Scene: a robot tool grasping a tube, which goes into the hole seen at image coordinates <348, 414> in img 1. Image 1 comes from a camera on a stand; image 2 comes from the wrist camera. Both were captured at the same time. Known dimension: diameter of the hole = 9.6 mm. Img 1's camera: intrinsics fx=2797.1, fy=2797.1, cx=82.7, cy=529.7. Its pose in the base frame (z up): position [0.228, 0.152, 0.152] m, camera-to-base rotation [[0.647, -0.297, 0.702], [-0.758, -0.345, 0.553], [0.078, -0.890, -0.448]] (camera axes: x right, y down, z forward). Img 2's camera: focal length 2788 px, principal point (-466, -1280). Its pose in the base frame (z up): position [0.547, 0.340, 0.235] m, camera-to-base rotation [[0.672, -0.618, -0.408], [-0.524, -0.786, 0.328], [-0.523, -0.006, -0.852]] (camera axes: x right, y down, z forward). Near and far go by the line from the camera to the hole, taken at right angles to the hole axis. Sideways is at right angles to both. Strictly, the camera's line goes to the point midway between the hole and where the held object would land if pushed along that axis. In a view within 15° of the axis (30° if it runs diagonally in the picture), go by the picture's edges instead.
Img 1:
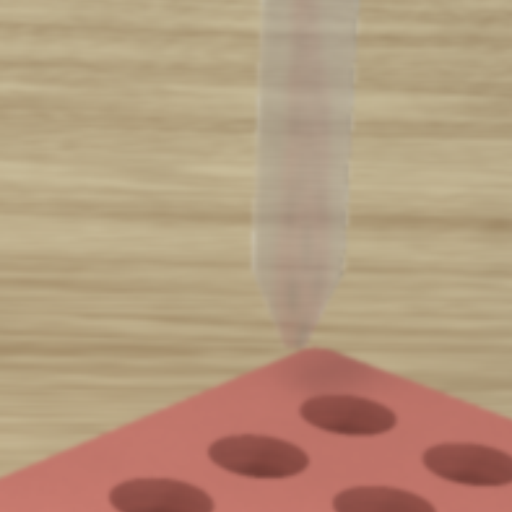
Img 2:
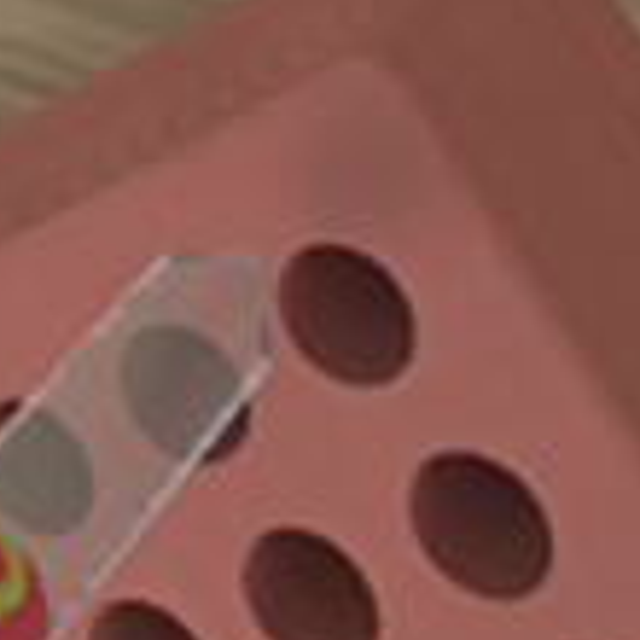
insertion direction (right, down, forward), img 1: [-0.08, 0.89, 0.45]
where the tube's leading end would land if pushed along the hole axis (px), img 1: (287, 397)
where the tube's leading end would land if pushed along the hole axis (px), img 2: (274, 232)
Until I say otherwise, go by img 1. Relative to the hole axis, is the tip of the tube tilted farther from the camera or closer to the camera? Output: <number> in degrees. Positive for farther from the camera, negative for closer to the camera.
0.9
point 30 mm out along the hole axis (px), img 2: (206, 558)
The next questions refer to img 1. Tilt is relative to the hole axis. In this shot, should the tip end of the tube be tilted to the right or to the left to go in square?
It should be tilted to the left.
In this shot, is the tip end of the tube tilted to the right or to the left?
It's tilted to the right.
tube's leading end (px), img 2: (249, 270)
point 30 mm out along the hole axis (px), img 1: (387, 119)
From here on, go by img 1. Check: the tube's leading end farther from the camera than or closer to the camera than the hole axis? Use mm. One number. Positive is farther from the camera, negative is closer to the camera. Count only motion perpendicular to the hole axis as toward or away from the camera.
2.5
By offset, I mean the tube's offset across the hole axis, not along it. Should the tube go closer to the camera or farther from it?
Closer
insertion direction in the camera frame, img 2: [0.52, 0.01, 0.85]
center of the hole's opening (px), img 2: (346, 315)
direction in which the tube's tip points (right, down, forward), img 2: [0.58, 0.01, 0.81]
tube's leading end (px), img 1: (294, 344)
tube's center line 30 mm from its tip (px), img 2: (60, 493)
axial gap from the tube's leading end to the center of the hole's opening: 5.6 mm
